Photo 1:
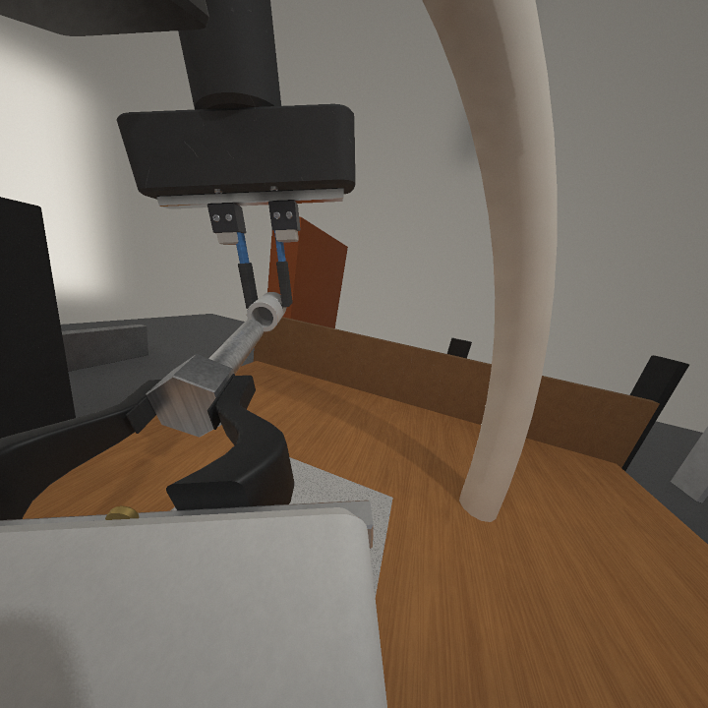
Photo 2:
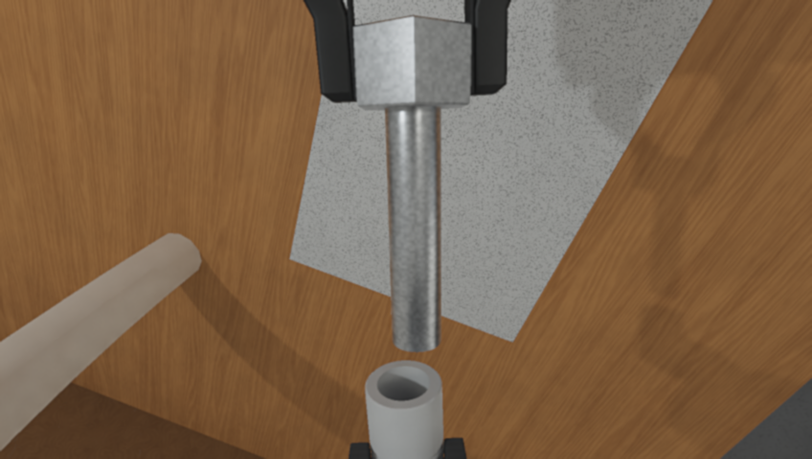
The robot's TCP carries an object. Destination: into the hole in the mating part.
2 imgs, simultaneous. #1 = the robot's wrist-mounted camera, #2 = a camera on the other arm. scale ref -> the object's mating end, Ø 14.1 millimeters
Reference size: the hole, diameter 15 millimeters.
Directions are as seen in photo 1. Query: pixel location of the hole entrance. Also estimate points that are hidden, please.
[262, 317]
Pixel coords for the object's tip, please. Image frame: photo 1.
[252, 329]
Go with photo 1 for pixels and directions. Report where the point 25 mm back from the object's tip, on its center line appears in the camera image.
[239, 345]
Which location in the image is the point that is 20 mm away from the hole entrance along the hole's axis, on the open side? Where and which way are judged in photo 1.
[254, 326]
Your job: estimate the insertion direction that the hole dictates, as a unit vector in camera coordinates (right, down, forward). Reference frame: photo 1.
[-0.03, -0.44, 0.90]
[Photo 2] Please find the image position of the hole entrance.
[403, 382]
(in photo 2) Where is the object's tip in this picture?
[416, 339]
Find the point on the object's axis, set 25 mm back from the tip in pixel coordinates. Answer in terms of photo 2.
[415, 255]
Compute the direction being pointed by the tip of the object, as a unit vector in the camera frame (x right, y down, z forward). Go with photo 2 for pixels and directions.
[0.02, 0.97, 0.24]
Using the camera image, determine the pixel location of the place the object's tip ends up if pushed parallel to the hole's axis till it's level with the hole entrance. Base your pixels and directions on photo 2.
[418, 370]
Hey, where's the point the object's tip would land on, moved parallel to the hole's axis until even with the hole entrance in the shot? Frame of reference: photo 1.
[257, 324]
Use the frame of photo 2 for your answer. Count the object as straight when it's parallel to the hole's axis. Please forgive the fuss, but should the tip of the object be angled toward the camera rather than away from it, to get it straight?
No
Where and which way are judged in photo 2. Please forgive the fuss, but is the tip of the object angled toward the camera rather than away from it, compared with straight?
Yes
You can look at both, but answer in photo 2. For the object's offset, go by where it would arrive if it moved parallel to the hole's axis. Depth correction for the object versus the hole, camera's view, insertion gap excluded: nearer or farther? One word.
nearer
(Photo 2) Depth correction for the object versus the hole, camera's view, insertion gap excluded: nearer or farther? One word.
nearer
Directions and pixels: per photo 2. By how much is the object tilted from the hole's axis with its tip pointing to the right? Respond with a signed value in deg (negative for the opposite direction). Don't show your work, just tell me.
-2
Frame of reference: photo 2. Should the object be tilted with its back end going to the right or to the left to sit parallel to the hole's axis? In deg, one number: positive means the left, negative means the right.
2
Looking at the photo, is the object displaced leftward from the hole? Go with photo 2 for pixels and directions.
No
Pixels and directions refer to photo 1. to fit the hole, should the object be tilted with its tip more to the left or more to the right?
left
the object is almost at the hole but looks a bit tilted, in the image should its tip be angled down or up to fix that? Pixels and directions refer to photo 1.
its tip should be angled down.
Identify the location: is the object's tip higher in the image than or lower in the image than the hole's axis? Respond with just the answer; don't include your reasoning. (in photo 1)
Lower
